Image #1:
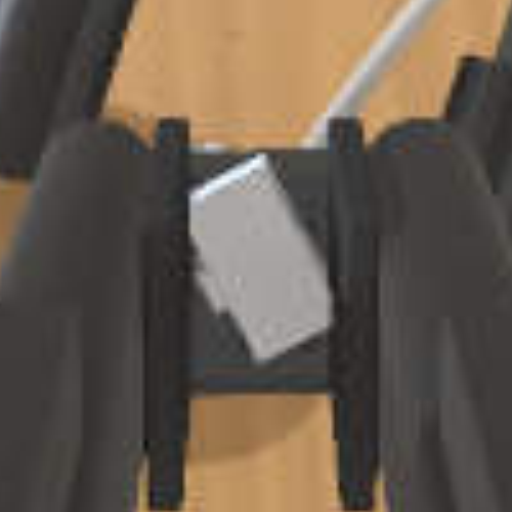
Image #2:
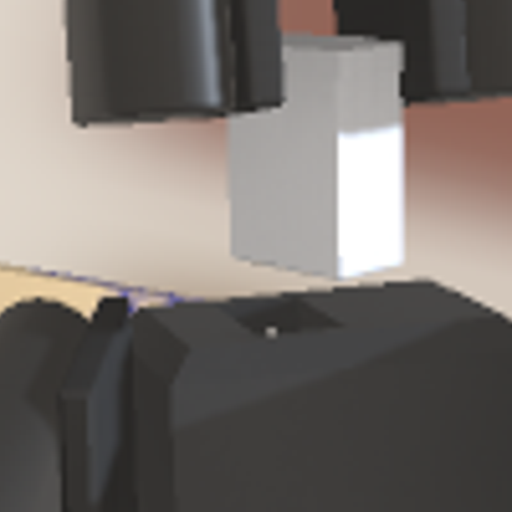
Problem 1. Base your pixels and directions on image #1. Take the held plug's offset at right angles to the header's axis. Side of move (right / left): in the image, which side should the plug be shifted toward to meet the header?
Right
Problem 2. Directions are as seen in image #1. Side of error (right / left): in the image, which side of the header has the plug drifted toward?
Left
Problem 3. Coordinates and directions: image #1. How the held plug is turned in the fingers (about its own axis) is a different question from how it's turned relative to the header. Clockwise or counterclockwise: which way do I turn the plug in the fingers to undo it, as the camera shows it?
clockwise
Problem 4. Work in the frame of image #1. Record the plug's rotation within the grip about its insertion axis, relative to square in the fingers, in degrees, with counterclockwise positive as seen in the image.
+27.8°
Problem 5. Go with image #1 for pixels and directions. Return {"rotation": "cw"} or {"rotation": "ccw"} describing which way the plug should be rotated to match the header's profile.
{"rotation": "cw"}
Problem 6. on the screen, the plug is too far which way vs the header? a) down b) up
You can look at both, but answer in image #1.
b
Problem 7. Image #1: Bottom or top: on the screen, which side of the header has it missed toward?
top
